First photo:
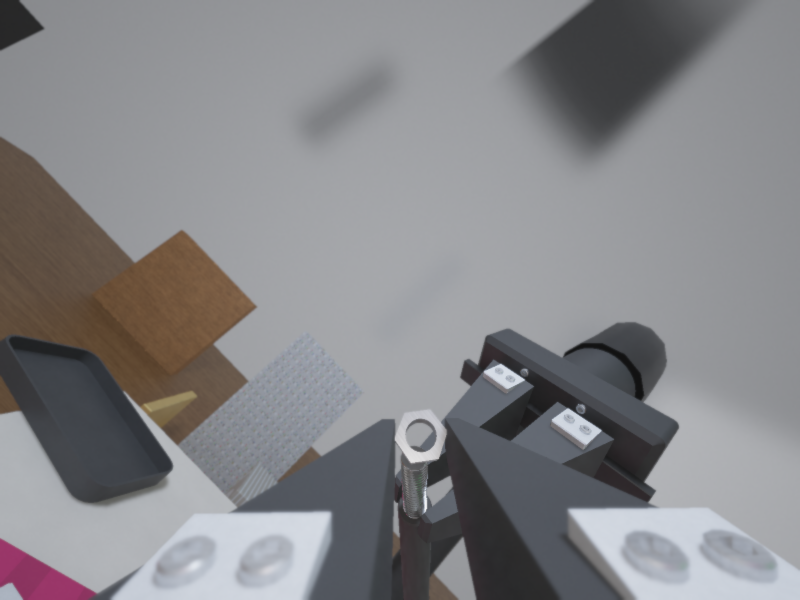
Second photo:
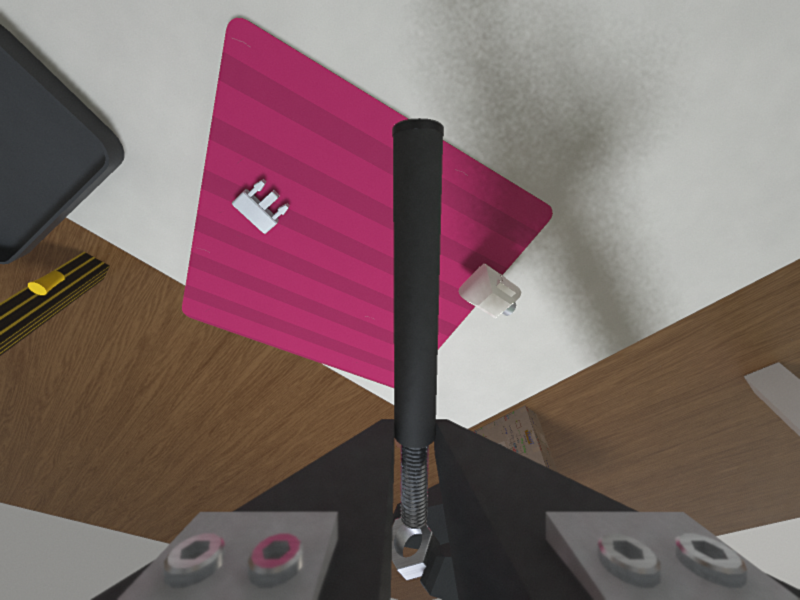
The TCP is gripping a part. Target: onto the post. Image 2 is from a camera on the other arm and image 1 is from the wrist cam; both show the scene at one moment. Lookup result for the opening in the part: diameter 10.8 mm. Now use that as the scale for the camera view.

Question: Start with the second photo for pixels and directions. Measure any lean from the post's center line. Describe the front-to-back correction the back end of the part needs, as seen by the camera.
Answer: Leaning toward the camera
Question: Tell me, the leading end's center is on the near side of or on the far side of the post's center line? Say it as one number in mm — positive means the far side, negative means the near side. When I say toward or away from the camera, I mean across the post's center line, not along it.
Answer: -4.8
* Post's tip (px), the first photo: (414,457)
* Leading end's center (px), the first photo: (420,438)
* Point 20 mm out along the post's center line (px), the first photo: (413,420)
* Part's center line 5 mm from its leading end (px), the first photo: (420,436)
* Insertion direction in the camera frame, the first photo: [0.03, 0.86, 0.52]
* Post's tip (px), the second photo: (414,518)
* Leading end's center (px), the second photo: (407,539)
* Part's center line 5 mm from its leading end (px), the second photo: (413,545)
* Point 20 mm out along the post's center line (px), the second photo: (413,562)
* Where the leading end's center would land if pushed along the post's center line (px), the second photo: (407,529)
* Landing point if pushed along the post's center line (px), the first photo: (420,445)
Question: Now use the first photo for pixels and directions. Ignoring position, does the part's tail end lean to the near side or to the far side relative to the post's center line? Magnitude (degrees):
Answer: Near side, 28 degrees
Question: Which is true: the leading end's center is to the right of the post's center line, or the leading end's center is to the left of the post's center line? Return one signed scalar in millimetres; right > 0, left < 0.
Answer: 2.2
